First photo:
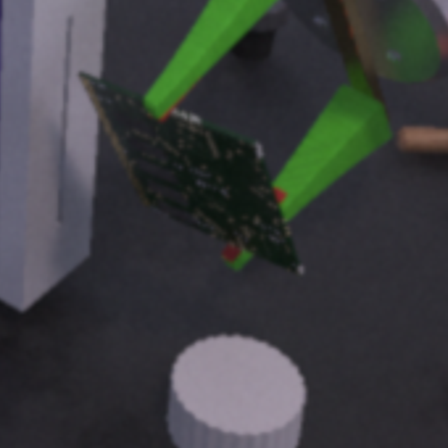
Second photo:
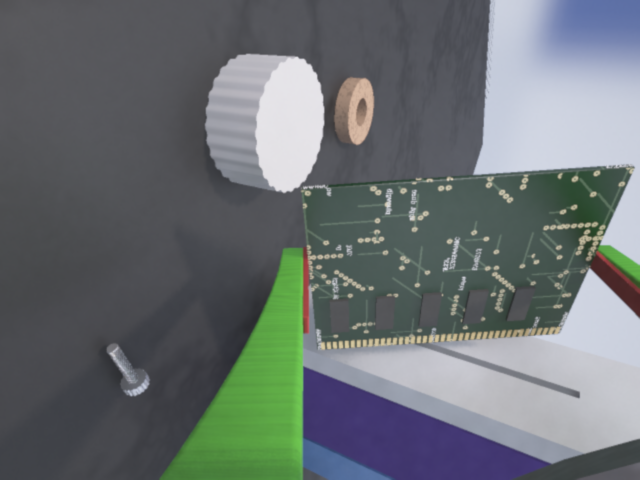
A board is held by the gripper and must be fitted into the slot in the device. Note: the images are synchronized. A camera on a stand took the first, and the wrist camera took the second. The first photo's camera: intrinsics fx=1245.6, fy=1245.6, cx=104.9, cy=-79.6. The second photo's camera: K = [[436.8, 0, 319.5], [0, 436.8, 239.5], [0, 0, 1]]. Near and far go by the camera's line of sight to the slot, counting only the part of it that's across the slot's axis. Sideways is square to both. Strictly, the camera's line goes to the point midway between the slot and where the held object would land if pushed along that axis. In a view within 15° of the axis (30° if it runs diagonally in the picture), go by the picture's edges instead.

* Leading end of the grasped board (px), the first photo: [113, 142]
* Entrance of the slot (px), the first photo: [64, 125]
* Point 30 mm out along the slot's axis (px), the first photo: [138, 158]
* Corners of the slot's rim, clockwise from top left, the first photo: [67, 19], [72, 16], [61, 221], [56, 225]
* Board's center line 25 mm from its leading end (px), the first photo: [175, 169]
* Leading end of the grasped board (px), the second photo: [437, 340]
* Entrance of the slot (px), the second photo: [452, 353]
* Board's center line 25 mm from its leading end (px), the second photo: [446, 288]
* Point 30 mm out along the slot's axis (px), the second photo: [461, 297]
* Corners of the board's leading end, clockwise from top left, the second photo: [322, 346], [551, 331], [553, 334], [322, 350]
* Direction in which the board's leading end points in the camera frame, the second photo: [0.06, 0.77, 0.63]
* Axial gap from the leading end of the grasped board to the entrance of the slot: 14.8 mm
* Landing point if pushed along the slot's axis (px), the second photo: [434, 366]
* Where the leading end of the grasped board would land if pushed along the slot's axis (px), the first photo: [77, 126]
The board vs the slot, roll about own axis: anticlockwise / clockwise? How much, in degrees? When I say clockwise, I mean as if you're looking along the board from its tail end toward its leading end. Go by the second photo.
29.5° anticlockwise
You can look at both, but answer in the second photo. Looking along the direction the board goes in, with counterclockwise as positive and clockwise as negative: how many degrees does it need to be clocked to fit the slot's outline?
-29.5°
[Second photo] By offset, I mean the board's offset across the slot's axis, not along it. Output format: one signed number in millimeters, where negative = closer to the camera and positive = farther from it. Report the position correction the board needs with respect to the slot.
7.1
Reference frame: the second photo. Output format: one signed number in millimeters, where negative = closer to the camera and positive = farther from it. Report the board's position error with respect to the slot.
-7.1
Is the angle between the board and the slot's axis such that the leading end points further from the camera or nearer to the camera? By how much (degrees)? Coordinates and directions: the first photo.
2.0° further
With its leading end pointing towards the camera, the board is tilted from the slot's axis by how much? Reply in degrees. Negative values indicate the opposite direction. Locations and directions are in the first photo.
-2.0
